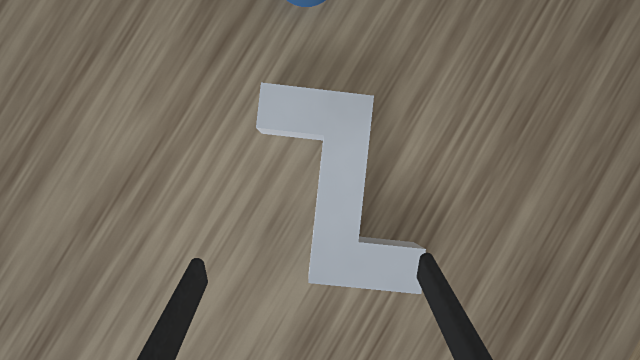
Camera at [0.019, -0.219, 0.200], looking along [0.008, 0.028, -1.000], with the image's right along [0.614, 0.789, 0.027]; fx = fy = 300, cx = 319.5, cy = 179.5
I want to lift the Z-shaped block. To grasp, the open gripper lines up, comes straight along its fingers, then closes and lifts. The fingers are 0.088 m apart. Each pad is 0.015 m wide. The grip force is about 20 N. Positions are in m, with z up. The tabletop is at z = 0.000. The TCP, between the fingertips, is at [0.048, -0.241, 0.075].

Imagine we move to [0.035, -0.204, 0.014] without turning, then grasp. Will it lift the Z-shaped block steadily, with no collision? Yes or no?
Yes

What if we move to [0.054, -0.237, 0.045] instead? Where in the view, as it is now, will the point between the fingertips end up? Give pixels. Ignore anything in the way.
[325, 258]

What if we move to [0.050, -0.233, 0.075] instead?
[329, 262]

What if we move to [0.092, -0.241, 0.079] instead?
[381, 359]

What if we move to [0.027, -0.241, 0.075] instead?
[282, 231]

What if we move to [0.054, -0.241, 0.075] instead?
[322, 281]

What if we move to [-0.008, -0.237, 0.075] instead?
[236, 158]

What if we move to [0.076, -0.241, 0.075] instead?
[354, 322]
